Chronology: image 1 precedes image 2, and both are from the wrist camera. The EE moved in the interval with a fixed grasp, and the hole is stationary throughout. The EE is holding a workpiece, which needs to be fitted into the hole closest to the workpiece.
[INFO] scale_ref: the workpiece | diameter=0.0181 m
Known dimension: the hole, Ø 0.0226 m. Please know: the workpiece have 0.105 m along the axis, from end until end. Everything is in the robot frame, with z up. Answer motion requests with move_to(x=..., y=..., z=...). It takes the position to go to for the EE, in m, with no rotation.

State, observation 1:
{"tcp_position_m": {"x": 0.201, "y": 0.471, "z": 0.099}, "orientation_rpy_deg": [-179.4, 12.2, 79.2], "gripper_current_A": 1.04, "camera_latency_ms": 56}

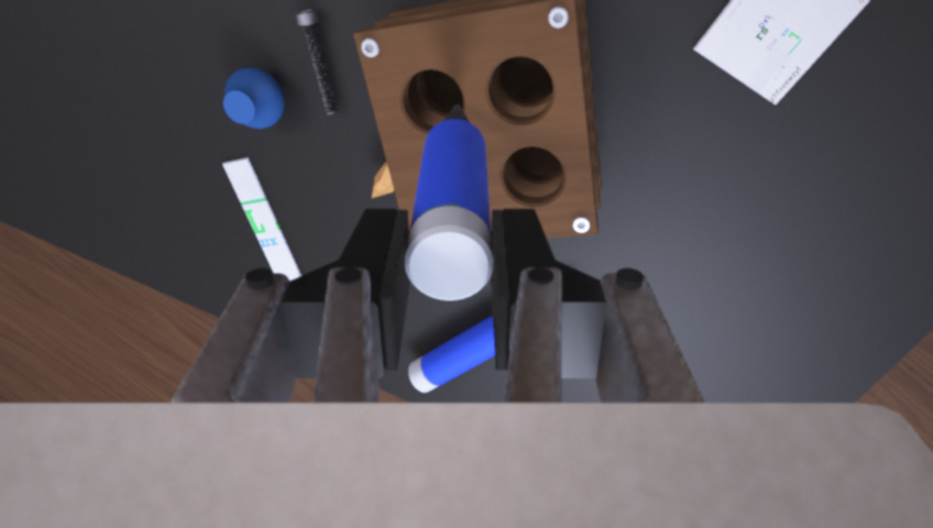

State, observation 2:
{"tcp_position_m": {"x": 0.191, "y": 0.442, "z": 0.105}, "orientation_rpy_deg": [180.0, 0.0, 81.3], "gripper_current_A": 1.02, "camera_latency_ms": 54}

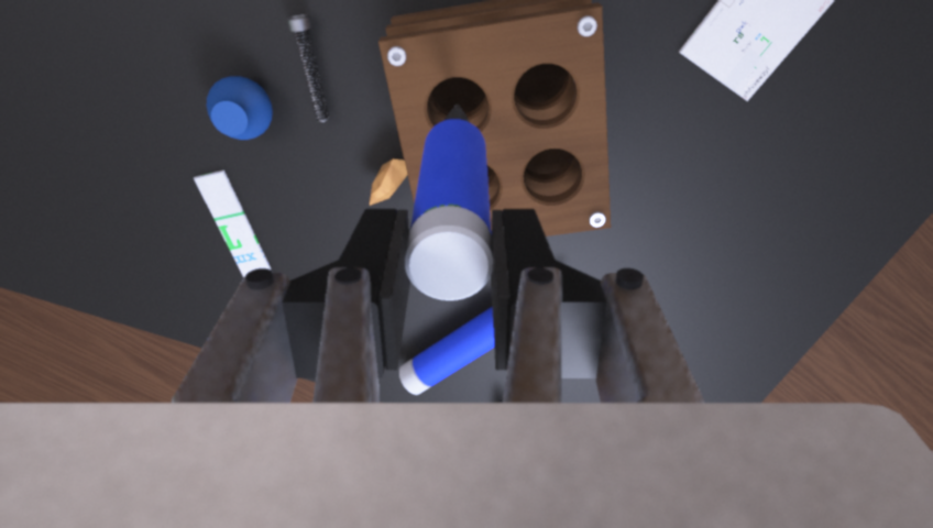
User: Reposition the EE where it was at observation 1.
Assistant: move_to(x=0.201, y=0.471, z=0.099)
